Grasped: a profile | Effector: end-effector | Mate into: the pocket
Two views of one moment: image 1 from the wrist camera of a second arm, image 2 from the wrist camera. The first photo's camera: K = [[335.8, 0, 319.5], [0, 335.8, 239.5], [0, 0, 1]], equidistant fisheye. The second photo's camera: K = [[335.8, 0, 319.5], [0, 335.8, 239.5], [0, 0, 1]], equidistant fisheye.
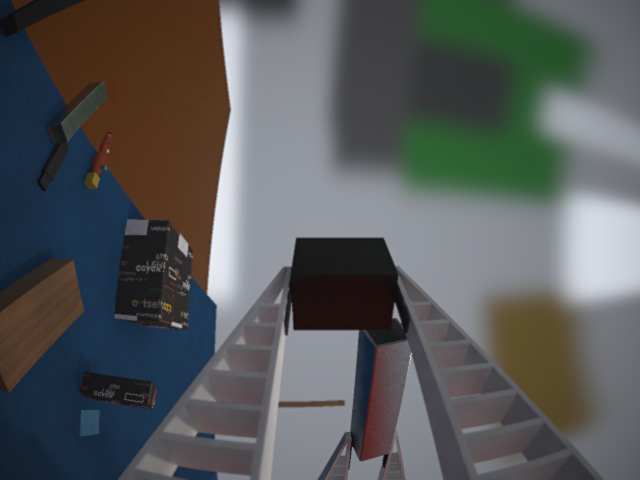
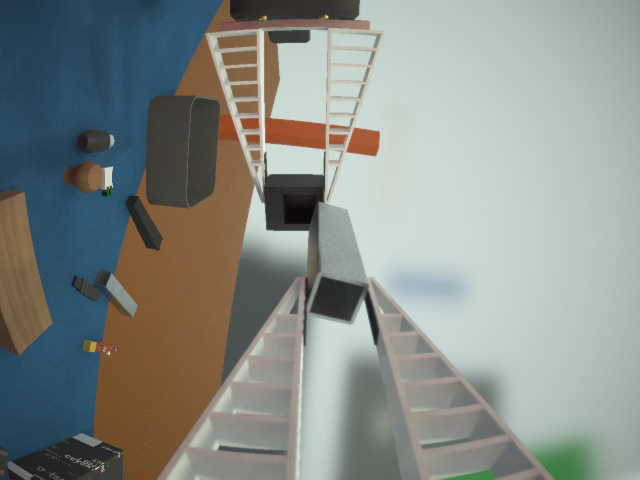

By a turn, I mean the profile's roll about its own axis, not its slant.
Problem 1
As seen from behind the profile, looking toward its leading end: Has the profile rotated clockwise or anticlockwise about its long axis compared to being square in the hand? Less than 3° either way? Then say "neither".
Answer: clockwise
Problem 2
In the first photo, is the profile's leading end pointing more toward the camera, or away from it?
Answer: toward
